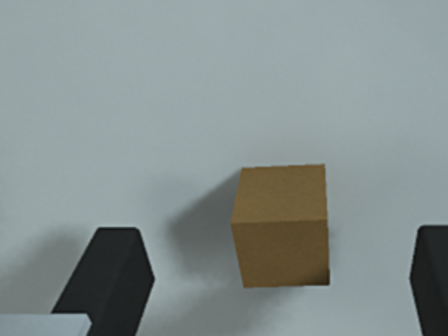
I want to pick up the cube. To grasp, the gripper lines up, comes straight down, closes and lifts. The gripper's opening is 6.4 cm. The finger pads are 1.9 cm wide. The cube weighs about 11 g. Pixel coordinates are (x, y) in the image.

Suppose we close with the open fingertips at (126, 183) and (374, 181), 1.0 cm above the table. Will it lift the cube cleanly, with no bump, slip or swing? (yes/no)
yes
